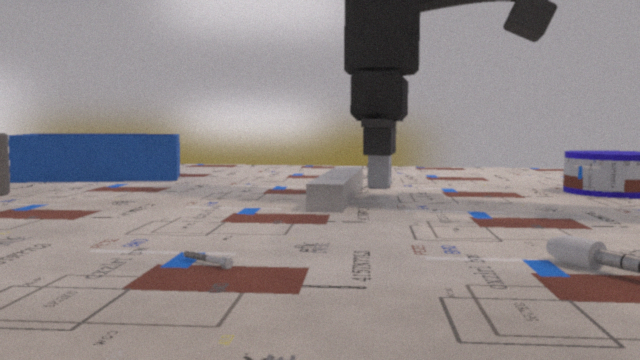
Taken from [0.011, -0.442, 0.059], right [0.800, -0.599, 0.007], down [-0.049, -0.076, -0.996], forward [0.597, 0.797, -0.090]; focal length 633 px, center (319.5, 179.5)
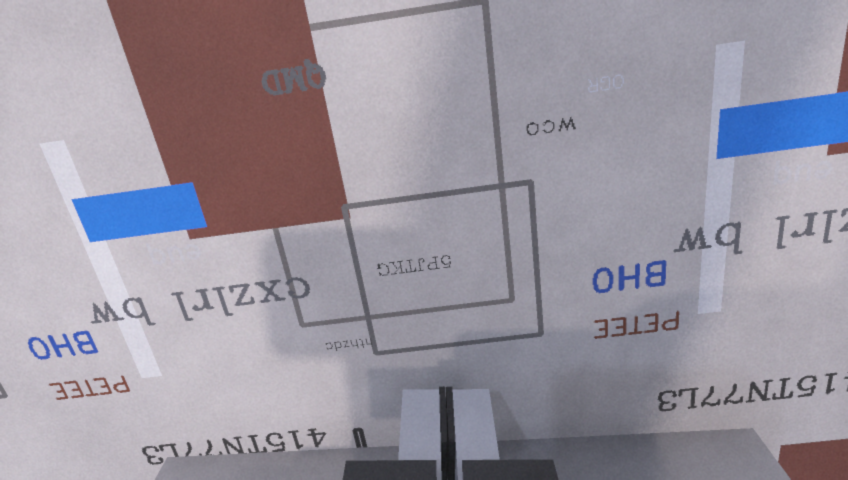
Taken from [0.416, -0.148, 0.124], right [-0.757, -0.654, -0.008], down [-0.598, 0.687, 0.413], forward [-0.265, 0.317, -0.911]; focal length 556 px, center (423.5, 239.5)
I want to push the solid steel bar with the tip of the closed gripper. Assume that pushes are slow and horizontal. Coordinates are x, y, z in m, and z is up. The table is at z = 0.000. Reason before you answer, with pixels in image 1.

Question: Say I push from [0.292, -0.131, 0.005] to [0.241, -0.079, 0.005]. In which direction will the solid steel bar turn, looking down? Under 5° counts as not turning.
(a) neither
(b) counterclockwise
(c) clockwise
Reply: Center of mass: [339, 185]
Path: [376, 204] to [269, 201]
Looking along the push, its line passes 0.076 m left of the center of mass.
Pushing on the left turns it clockwise.
Answer: c
